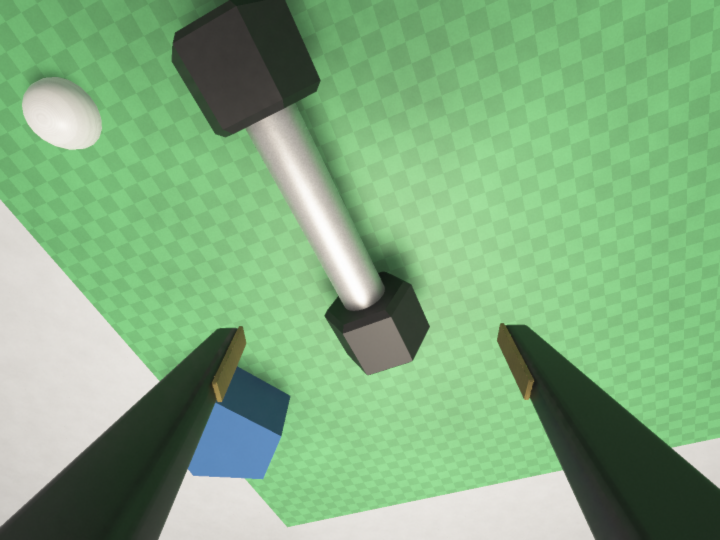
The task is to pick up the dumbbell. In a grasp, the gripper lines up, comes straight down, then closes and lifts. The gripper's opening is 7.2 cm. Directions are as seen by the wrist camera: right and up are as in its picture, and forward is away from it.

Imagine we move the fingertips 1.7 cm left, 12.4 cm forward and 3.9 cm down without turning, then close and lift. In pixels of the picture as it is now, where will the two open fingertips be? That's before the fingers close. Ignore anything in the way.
(278, 363) and (395, 362)

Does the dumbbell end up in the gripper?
No

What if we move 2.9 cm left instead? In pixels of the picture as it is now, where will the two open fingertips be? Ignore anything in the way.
(142, 334) and (393, 331)

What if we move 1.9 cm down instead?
(245, 399) and (497, 397)

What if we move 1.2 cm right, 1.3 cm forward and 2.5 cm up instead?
(296, 249) and (522, 245)

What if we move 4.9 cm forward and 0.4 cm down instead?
(280, 322) and (454, 320)

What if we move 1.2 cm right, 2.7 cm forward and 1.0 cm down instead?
(302, 348) and (504, 346)

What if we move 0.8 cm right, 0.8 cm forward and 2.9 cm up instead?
(277, 235) and (513, 231)

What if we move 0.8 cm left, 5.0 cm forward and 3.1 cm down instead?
(262, 389) and (435, 387)
